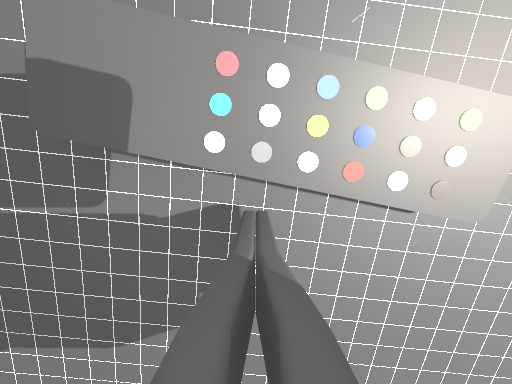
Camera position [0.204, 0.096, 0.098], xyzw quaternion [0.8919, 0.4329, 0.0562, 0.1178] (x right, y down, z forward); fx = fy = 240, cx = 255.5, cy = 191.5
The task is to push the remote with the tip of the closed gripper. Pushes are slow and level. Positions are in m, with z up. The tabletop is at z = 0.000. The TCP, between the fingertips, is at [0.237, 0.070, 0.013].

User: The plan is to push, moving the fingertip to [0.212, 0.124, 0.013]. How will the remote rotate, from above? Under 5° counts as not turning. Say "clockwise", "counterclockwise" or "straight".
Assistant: counterclockwise

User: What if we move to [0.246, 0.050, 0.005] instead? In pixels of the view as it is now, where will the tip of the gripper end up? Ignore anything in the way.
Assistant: [232, 271]

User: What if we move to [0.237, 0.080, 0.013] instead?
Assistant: [275, 224]

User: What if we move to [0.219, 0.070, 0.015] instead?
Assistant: [224, 205]

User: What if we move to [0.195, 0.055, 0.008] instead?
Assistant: [156, 175]
